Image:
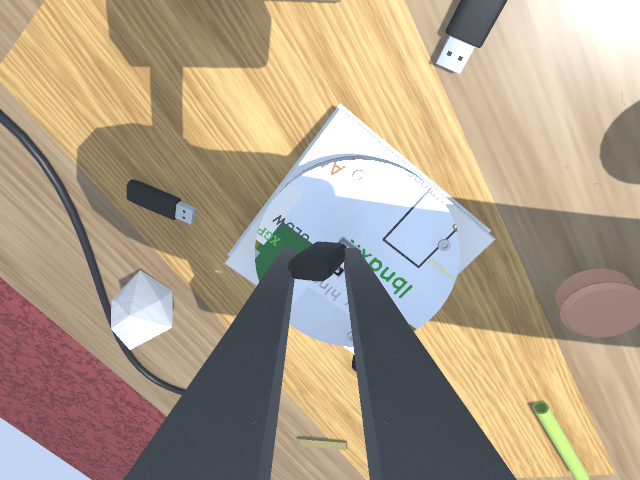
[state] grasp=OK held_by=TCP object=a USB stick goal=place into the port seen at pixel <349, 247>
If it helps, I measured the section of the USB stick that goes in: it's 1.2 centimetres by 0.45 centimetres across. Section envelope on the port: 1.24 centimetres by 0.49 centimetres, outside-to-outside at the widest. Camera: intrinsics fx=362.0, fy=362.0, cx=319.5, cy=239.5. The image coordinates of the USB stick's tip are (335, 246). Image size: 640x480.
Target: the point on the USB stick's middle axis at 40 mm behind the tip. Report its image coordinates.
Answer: (313, 265)
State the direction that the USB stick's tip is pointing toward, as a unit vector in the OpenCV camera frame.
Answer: [0.26, -0.17, 0.95]
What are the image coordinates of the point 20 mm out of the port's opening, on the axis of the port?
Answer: (349, 263)
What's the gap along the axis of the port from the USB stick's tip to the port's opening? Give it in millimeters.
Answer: 6.4 mm
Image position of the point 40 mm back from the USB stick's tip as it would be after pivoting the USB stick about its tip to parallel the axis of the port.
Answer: (332, 284)
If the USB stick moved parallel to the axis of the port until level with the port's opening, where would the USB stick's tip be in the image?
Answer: (335, 242)
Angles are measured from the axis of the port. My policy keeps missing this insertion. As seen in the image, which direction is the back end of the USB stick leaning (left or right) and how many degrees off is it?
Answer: Left, 11 degrees
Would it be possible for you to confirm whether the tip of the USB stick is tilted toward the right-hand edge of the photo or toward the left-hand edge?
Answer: It is tilted toward the right-hand edge.
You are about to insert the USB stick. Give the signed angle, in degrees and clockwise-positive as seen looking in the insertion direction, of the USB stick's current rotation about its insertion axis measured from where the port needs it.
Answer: -38°
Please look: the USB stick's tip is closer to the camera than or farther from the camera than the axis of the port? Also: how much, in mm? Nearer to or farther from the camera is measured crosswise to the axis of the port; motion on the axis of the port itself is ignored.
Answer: closer, 2.9 mm
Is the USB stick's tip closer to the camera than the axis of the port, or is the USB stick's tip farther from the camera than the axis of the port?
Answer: closer
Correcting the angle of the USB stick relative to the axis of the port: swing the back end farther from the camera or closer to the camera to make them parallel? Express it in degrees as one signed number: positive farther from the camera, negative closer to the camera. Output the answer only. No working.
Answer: +11
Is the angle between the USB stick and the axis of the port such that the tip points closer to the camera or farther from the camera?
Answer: farther
